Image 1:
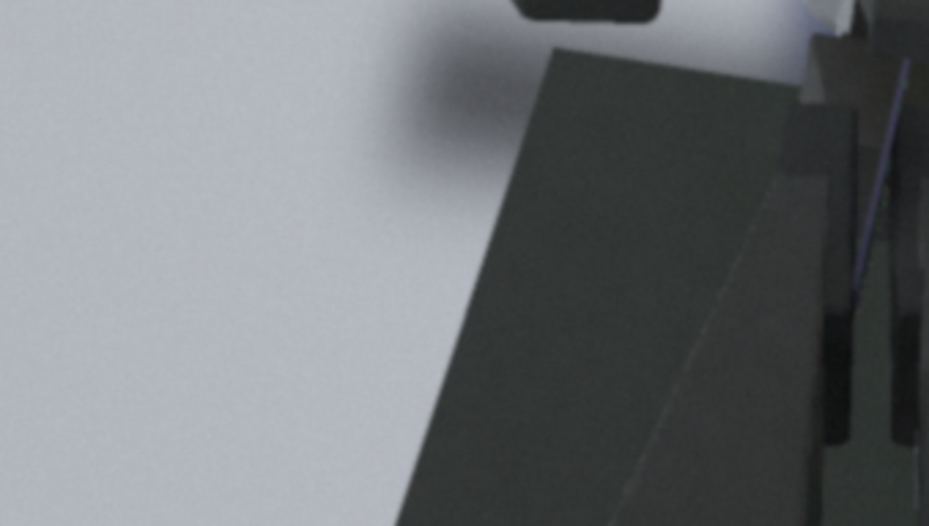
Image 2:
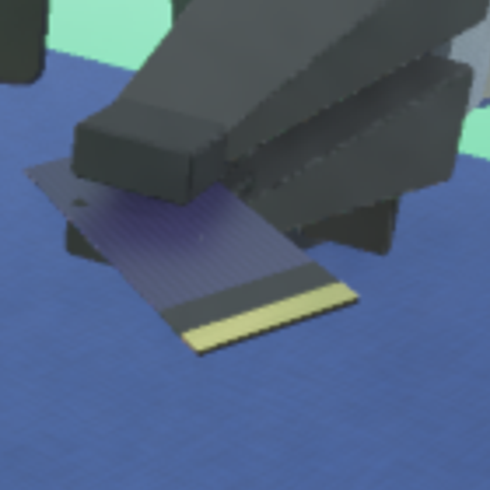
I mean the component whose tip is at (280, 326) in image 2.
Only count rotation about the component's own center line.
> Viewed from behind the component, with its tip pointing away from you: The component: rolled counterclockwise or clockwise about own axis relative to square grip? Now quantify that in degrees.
Clockwise, 13 degrees

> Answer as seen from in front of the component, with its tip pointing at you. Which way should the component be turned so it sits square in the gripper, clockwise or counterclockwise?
Clockwise

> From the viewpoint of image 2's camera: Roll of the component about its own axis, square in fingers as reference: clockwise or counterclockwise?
Counterclockwise

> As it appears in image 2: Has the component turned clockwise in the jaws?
No
